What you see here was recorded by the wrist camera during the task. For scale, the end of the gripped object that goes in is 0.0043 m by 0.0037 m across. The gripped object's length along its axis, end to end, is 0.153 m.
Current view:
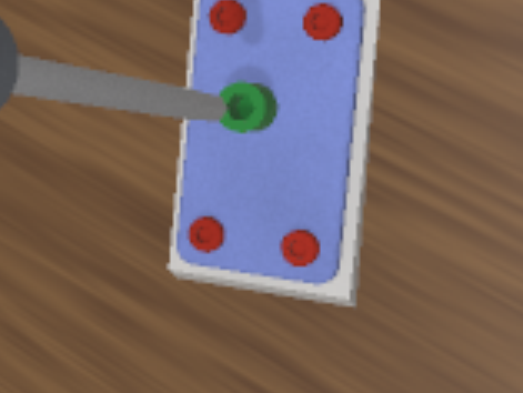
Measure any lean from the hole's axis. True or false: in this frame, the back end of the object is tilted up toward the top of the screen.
True
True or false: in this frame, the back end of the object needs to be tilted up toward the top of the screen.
False
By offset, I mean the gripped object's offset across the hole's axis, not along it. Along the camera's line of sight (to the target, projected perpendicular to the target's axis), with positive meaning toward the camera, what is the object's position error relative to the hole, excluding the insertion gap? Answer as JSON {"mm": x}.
{"mm": 3.0}
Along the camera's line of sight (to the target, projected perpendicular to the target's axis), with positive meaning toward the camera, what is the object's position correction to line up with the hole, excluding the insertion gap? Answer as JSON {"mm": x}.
{"mm": -3.0}
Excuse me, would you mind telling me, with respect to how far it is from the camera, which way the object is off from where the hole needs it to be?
Too near the camera
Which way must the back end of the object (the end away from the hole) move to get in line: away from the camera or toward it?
Away from the camera
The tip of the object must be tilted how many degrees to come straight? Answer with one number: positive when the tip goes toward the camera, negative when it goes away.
+2°
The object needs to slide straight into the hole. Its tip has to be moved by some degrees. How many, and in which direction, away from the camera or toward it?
2 degrees, toward the camera.
